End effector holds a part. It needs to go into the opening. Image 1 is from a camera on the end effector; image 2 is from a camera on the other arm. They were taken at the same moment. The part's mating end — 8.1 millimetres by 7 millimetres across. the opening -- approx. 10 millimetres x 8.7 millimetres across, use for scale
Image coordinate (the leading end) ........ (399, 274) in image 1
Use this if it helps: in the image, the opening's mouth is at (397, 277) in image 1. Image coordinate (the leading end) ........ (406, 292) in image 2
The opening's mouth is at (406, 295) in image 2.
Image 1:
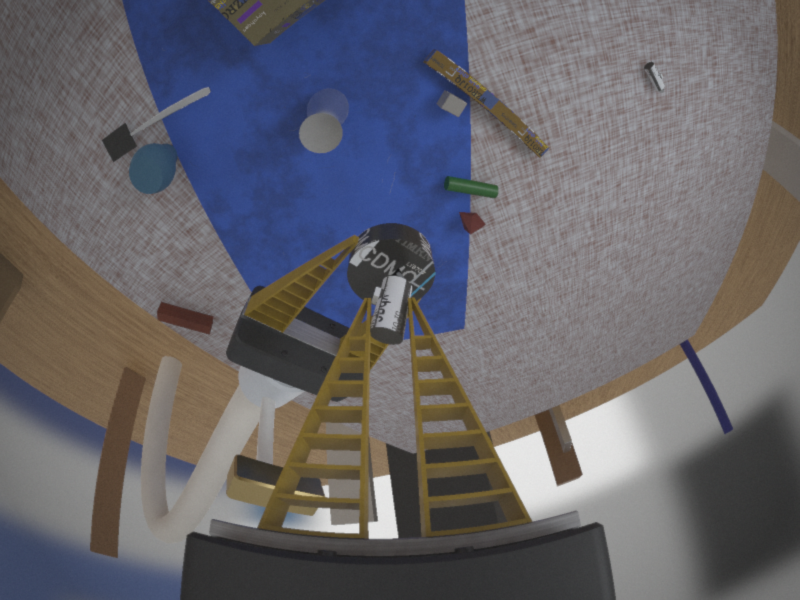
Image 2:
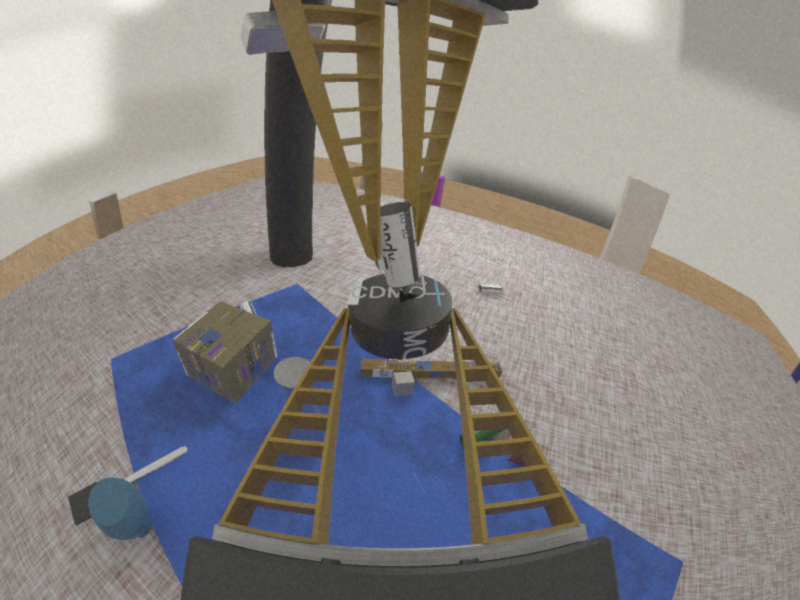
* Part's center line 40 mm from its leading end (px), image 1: (387, 331)
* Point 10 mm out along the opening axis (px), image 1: (397, 289)
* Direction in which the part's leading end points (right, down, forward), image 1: [0.14, -0.69, 0.71]
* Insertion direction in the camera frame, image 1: [-0.04, -0.69, 0.72]
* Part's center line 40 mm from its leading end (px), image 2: (393, 215)
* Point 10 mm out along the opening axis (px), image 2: (406, 277)
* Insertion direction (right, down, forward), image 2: [0.00, 0.83, 0.56]
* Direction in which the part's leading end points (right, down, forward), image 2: [0.14, 0.75, 0.65]
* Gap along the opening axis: 0.4 mm
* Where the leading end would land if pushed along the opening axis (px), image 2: (406, 293)
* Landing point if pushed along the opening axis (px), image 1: (399, 274)
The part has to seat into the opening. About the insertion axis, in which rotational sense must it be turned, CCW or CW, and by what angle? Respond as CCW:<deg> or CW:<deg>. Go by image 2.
CW:20
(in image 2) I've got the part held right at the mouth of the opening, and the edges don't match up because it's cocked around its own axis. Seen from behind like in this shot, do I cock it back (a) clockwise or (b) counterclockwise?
a
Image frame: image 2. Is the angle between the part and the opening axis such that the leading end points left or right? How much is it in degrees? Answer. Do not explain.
Right, 8 degrees
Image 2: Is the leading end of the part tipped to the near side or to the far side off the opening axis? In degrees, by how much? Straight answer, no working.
Far side, 7 degrees
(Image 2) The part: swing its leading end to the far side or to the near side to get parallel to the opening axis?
Near side
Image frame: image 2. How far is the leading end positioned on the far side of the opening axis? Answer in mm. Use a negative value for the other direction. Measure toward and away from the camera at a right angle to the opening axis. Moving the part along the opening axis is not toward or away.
2.4
